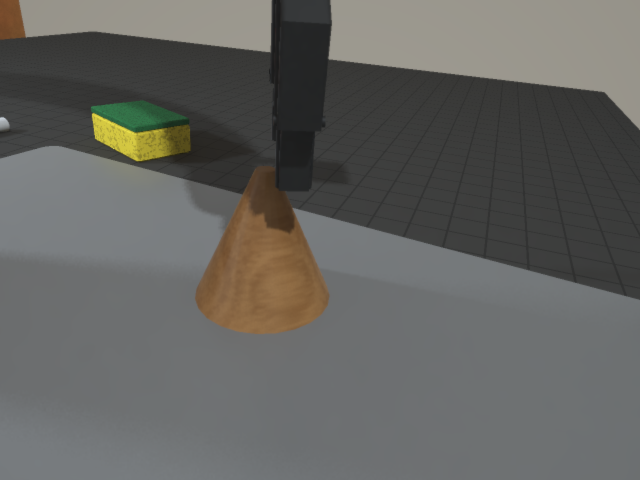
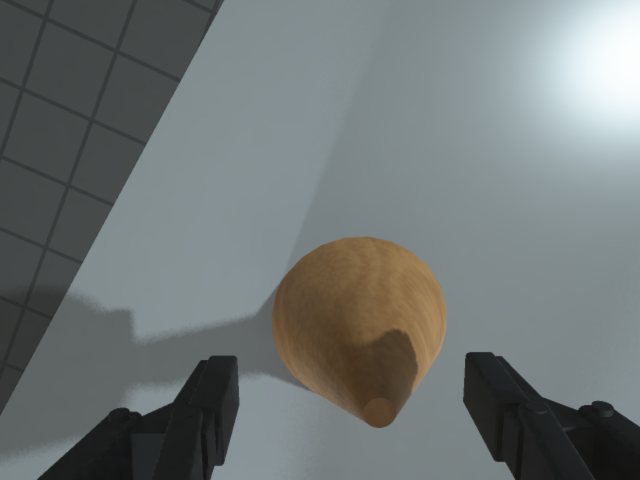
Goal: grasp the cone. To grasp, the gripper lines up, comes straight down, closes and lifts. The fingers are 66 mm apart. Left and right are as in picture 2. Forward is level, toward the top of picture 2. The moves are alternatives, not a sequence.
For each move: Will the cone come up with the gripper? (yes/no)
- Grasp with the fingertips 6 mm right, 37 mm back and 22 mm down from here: no
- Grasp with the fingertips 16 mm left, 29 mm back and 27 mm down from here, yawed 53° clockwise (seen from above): no
